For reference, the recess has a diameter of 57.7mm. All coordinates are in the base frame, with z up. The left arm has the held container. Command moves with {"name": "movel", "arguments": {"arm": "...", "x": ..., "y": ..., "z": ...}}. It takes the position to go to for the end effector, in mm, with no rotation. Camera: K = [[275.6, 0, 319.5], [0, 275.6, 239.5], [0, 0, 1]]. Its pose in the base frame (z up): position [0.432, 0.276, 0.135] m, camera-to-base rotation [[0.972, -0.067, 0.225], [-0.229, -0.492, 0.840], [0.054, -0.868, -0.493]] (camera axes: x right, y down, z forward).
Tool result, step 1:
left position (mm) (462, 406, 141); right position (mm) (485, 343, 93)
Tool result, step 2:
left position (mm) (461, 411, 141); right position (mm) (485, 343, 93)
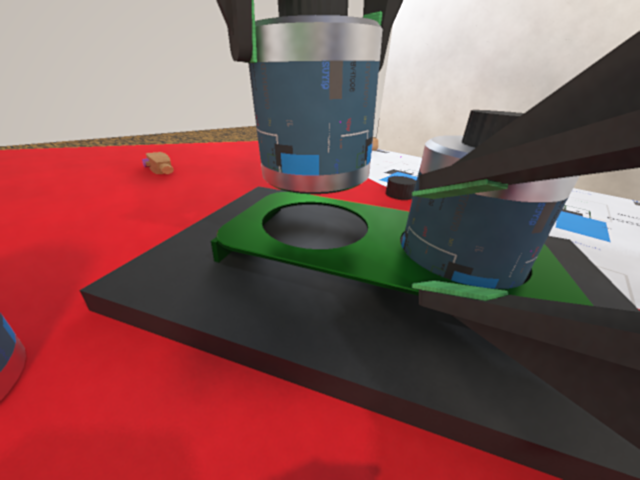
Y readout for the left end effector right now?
411
